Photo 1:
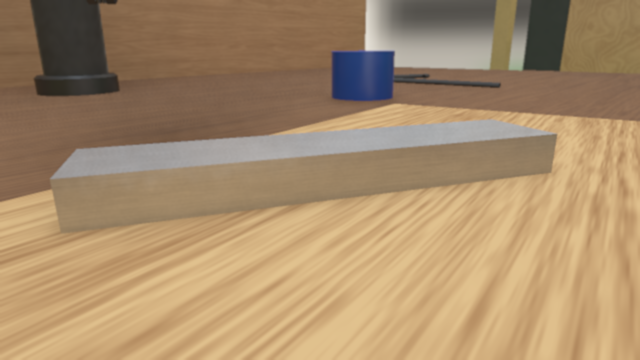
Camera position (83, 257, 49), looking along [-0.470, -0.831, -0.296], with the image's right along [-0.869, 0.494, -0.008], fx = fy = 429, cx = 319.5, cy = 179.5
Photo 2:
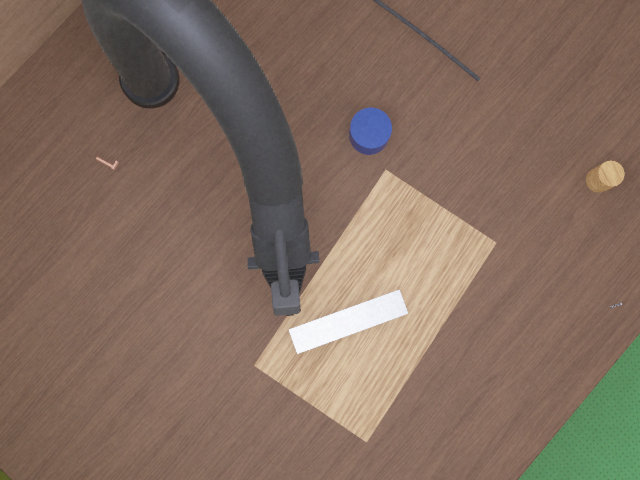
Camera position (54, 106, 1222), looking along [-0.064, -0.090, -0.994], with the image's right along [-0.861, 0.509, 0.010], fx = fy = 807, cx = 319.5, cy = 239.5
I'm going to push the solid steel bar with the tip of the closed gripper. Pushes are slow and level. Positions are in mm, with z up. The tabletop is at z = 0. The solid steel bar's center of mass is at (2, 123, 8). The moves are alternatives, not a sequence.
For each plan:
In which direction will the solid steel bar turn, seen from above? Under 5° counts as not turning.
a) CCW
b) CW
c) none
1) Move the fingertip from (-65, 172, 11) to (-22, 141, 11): a
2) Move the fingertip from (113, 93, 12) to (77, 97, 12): c
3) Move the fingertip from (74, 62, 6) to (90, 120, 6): a
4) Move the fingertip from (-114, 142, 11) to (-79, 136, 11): c
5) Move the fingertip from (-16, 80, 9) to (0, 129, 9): b
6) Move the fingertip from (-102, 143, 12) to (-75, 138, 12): c
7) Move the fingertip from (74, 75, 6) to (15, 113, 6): a
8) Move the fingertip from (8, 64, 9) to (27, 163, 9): a
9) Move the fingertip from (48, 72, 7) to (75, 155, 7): a
